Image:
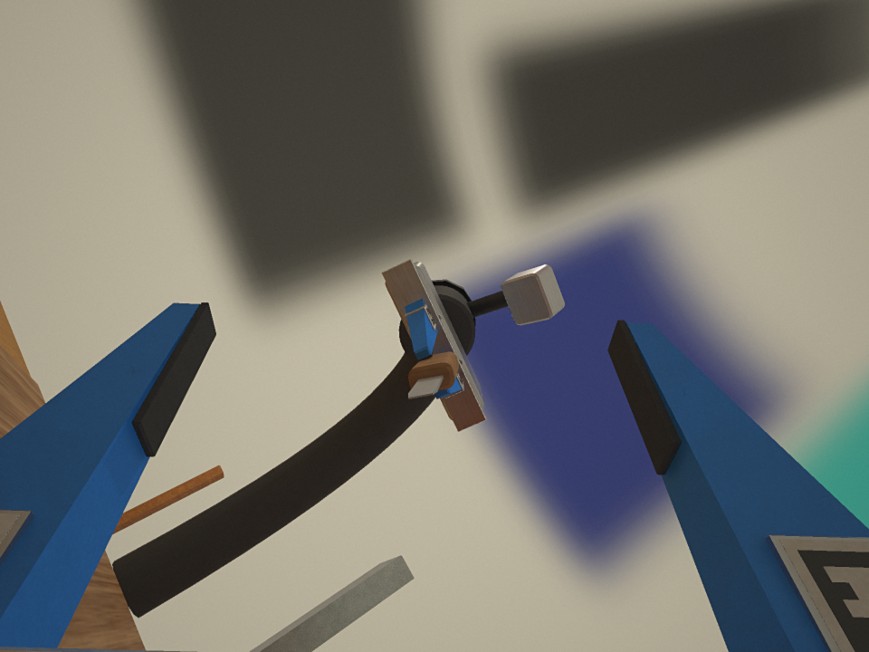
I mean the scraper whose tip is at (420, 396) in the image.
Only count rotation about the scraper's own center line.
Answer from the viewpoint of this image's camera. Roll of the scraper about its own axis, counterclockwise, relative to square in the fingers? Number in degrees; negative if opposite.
-13
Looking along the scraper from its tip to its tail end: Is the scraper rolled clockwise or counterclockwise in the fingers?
Clockwise
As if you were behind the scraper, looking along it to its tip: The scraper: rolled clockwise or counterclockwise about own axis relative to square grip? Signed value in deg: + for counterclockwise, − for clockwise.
13
